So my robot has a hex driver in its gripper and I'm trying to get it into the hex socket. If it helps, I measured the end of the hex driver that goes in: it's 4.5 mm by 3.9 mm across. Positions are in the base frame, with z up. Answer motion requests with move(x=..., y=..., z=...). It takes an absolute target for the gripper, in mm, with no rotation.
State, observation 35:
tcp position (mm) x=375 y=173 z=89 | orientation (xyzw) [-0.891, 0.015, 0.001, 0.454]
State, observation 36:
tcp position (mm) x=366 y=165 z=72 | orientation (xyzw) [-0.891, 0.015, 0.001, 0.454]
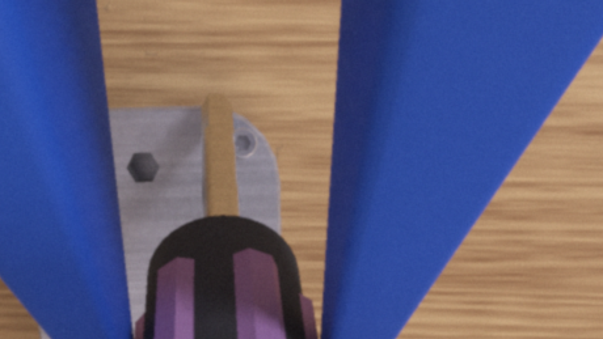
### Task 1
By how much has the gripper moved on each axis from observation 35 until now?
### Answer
x=-9 y=-8 z=-17
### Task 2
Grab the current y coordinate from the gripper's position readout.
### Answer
165
